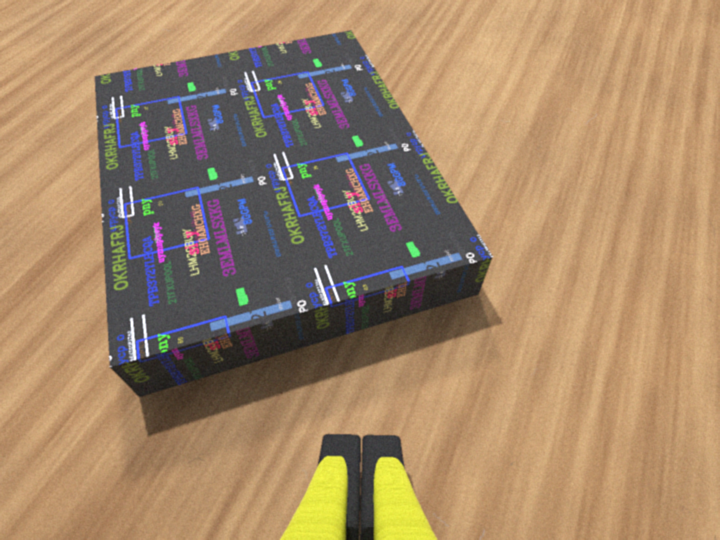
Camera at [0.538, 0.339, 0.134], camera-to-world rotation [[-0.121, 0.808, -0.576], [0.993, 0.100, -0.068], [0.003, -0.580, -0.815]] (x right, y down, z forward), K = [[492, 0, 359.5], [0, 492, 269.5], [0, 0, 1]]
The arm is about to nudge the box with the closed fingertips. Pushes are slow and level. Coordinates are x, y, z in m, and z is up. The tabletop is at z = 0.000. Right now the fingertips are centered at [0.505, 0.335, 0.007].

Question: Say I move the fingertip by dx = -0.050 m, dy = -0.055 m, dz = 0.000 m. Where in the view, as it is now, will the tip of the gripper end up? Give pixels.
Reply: [206, 273]

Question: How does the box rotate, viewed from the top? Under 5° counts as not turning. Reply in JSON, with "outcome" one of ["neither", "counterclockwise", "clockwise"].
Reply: {"outcome": "clockwise"}
